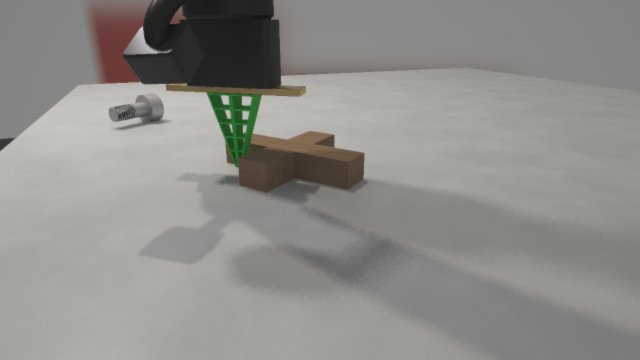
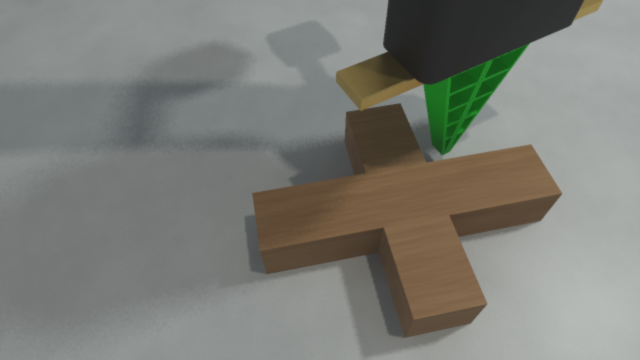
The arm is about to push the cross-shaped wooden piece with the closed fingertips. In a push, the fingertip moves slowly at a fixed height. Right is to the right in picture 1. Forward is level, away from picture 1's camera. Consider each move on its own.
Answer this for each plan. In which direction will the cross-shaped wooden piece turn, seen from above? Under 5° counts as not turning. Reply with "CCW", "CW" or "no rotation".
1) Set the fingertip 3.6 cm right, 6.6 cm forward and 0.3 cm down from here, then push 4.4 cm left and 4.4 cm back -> CCW
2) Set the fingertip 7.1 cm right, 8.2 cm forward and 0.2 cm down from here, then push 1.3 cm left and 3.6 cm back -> no rotation
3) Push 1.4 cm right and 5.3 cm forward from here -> CW
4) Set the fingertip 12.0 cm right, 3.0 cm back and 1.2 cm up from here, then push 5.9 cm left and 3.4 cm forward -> no rotation
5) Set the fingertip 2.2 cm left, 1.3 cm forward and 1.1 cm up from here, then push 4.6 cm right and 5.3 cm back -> CCW
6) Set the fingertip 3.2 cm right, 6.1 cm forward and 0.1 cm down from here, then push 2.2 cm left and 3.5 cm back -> CCW
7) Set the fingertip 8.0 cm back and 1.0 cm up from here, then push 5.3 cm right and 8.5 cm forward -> CCW
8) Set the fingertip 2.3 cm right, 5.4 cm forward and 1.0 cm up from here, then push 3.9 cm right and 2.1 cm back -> CW
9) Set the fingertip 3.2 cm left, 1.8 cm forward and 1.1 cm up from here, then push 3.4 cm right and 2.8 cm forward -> CW
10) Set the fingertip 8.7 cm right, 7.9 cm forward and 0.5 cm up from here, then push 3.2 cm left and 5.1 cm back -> no rotation
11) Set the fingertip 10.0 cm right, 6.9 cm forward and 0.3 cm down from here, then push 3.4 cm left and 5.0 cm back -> CW
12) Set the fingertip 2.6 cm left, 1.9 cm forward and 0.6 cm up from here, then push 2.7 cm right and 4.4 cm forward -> CW
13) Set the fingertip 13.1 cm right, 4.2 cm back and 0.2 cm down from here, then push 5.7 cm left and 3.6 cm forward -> no rotation
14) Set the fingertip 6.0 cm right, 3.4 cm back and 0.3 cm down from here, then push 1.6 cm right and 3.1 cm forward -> CCW
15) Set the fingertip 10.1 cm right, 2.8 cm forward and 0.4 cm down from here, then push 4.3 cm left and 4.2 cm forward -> CCW
